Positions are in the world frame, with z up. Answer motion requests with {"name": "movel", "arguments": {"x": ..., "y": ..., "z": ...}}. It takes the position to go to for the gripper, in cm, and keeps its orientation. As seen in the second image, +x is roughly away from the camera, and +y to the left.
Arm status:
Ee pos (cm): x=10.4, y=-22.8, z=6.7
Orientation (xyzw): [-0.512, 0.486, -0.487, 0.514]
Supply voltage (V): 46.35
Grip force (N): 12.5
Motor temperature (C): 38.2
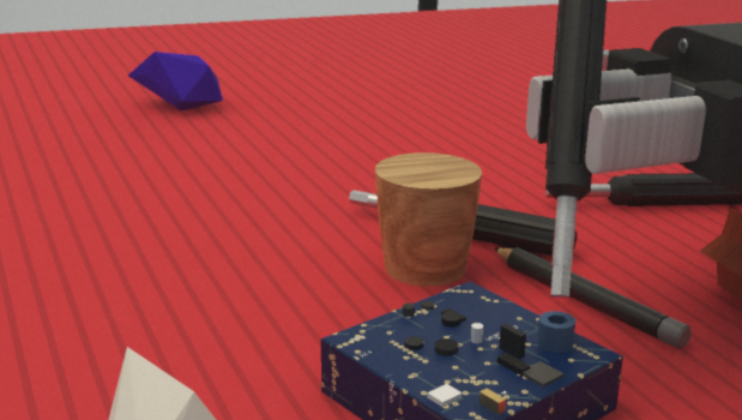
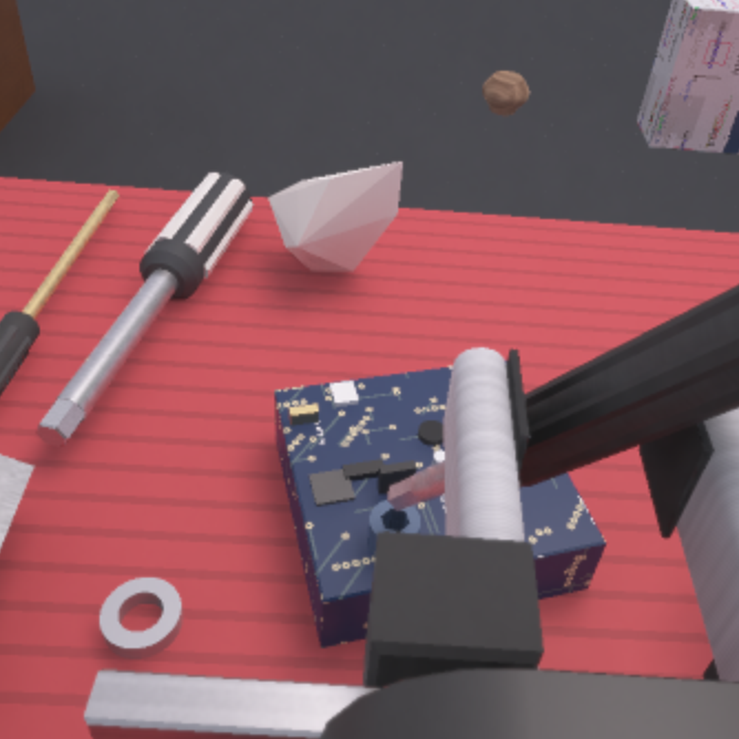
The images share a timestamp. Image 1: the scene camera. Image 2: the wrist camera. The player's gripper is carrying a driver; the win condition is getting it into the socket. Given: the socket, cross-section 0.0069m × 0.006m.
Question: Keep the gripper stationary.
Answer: {"name": "movel", "arguments": {"x": 10.4, "y": -22.8, "z": 6.7}}
